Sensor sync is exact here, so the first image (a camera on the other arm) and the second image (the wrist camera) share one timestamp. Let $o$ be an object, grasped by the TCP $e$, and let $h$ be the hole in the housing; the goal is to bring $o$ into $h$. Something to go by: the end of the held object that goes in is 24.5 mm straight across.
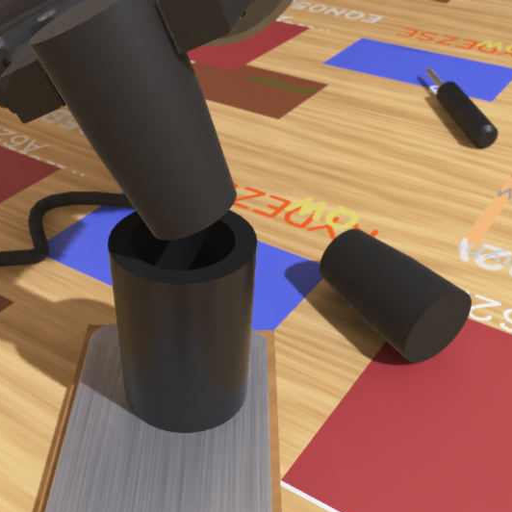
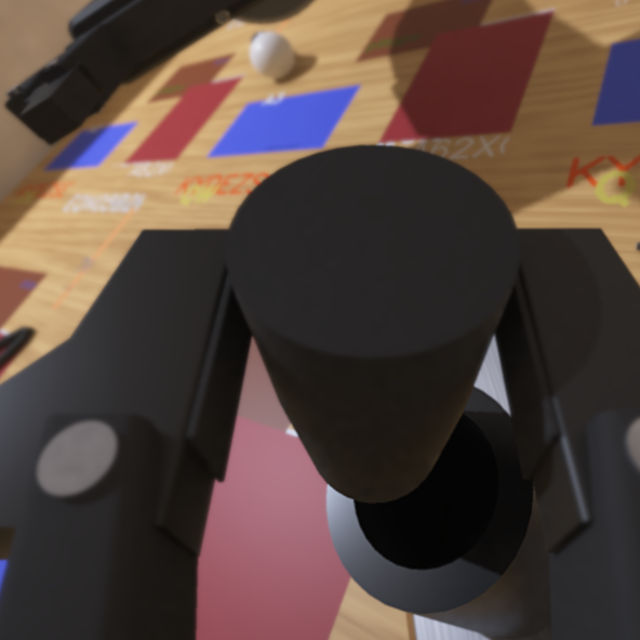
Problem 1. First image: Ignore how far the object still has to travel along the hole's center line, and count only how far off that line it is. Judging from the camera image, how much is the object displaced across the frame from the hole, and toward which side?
3 mm toward the right
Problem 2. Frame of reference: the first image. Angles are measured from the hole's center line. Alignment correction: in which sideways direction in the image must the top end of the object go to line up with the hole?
Right
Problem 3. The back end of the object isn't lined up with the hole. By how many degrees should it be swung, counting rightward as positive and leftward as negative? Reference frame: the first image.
+24°
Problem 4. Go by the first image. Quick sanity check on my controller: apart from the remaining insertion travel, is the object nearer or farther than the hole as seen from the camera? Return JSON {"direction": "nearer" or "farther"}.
{"direction": "nearer"}
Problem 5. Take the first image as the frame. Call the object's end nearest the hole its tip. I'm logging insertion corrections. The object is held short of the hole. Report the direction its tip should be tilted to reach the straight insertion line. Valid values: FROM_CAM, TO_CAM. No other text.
FROM_CAM
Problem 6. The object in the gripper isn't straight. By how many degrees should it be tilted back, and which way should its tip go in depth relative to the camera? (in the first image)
5°, tip away from the camera
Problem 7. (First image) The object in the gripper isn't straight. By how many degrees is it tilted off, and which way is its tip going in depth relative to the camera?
5°, tip toward the camera
